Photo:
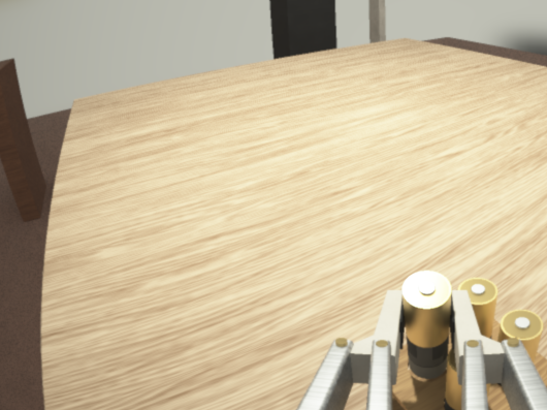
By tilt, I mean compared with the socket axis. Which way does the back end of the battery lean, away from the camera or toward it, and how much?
Toward the camera, 9 degrees.
